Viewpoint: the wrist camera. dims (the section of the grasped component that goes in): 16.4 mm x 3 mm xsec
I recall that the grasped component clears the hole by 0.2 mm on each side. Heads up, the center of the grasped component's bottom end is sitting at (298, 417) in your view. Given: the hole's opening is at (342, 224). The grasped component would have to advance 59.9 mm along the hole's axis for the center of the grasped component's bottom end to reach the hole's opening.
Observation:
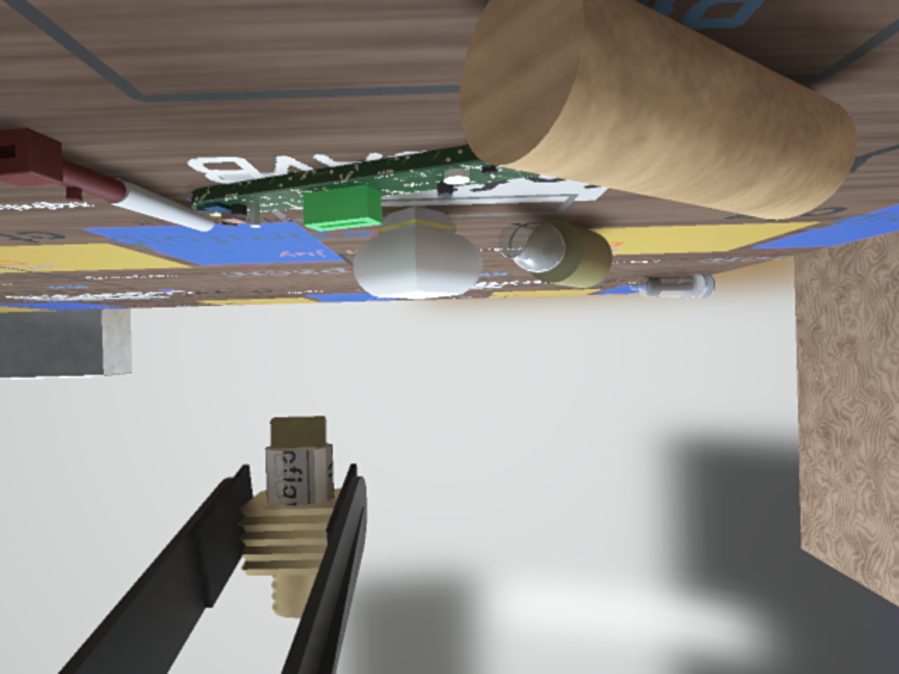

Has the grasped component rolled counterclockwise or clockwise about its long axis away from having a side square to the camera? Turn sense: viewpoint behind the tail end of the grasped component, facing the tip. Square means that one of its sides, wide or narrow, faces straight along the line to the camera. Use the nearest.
counterclockwise
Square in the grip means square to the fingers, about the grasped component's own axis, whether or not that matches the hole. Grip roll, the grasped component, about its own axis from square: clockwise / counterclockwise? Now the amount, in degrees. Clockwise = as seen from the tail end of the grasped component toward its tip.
0°
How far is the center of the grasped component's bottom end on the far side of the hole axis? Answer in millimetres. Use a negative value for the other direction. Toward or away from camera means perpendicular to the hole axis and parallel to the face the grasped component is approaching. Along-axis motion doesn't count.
-3
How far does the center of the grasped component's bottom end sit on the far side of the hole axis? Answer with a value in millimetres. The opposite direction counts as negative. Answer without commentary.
-3
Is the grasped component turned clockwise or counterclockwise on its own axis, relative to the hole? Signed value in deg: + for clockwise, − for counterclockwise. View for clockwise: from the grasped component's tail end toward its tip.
19
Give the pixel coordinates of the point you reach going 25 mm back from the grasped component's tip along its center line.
(300, 498)
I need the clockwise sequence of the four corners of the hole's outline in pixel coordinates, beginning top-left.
(316, 226), (363, 220), (369, 222), (323, 228)
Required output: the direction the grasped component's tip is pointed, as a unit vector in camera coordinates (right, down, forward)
[-0.03, -1.00, 0.00]
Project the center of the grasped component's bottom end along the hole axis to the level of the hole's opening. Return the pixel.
(292, 221)
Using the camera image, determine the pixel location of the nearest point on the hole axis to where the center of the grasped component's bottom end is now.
(348, 412)
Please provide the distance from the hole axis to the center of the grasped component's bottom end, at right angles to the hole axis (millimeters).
16
